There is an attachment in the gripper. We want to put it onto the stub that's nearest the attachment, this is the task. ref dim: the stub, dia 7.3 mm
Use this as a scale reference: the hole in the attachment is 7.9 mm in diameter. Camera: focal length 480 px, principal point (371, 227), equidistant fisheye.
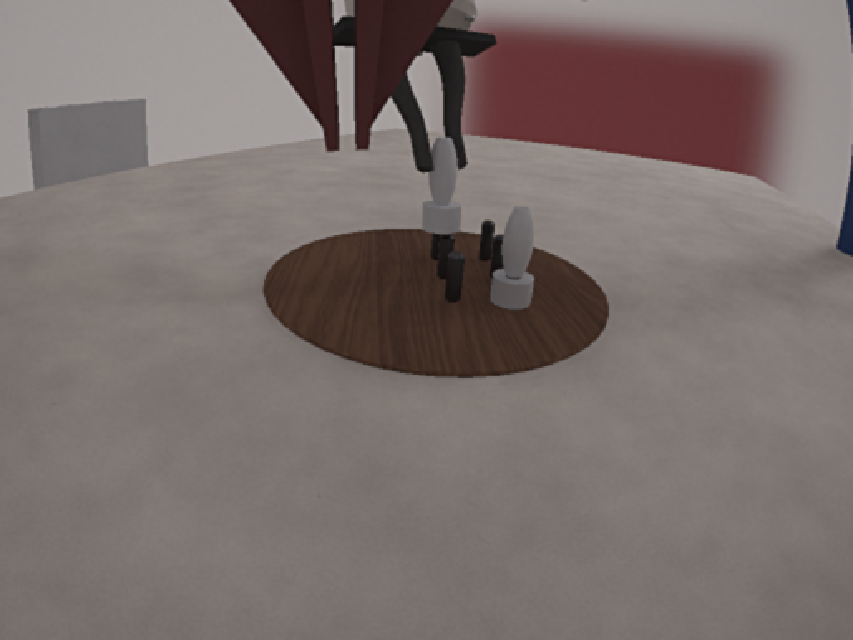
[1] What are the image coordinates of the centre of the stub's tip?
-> (447, 234)
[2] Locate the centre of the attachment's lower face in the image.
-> (440, 229)
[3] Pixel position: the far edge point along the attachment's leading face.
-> (441, 224)
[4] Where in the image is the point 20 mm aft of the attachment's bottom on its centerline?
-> (442, 188)
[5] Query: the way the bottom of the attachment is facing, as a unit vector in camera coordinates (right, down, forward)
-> [0.00, 0.97, 0.26]
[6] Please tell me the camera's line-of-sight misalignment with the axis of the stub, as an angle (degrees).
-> 73
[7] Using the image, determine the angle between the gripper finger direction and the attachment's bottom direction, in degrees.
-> 19
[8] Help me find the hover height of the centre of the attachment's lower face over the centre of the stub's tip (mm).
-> 2.8
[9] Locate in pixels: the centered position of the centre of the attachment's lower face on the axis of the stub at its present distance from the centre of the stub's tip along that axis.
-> (447, 228)
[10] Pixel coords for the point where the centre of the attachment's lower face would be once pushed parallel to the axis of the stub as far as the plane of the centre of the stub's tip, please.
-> (440, 234)
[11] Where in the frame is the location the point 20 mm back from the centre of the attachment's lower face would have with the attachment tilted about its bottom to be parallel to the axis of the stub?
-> (443, 188)
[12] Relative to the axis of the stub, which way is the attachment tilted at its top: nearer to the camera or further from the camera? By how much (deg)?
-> 1° further
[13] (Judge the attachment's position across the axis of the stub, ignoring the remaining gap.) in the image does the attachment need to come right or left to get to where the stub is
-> right
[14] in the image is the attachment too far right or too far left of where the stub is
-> too far left
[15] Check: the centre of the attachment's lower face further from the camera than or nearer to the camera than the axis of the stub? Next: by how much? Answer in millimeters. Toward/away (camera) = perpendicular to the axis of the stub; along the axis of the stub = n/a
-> Can't tell exactly from this view: probably between 5.0 mm nearer and 7.0 mm further. I'd look again from closer, or from another side.
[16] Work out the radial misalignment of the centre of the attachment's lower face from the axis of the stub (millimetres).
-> 3.9
